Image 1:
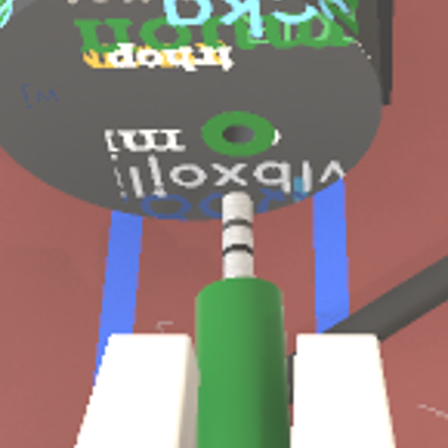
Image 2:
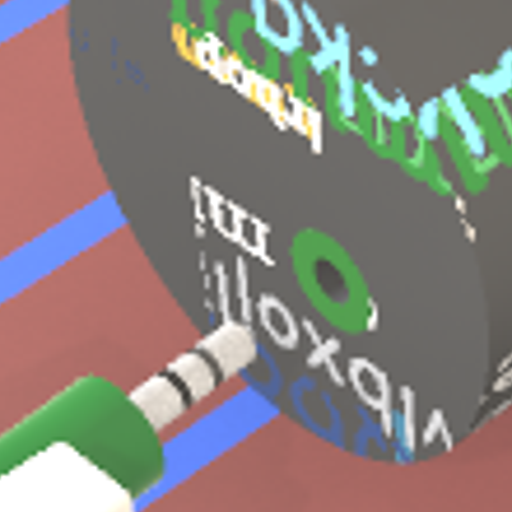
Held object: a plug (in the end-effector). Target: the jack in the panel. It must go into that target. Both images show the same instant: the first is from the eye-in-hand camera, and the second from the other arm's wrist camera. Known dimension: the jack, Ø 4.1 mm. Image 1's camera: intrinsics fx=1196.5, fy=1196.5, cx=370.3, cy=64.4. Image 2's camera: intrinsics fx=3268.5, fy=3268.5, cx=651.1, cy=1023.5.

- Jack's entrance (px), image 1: [238, 134]
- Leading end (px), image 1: [236, 197]
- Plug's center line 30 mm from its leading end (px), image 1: [244, 434]
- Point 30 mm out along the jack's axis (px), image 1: [229, 351]
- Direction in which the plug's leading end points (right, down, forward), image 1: [-0.10, -0.76, 0.65]
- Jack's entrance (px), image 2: [331, 281]
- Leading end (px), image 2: [244, 338]
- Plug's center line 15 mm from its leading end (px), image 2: [110, 437]
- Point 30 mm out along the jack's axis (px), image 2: [49, 468]
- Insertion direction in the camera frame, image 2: [0.68, -0.58, 0.44]
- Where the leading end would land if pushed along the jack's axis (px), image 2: [332, 279]
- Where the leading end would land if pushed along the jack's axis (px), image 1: [239, 133]

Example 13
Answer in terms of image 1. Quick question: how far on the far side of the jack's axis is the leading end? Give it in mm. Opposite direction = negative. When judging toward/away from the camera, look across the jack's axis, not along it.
0
